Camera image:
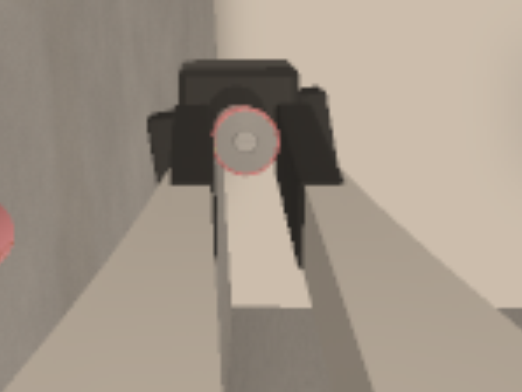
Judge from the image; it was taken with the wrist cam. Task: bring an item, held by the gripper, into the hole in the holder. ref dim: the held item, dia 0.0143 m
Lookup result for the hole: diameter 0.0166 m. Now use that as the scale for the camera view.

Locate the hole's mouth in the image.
(236, 115)
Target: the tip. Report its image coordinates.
(240, 131)
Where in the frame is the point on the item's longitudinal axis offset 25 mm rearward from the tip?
(242, 135)
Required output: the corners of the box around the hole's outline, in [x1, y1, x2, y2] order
[207, 86, 265, 143]
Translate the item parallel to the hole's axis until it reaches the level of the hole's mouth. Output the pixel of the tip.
(238, 123)
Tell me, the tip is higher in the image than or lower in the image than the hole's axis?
Lower
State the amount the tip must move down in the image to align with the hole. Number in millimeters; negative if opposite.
-2.4
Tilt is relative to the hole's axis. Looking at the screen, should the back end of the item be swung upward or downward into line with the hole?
downward
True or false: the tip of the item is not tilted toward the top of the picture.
True
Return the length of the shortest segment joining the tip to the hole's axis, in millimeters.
2.5
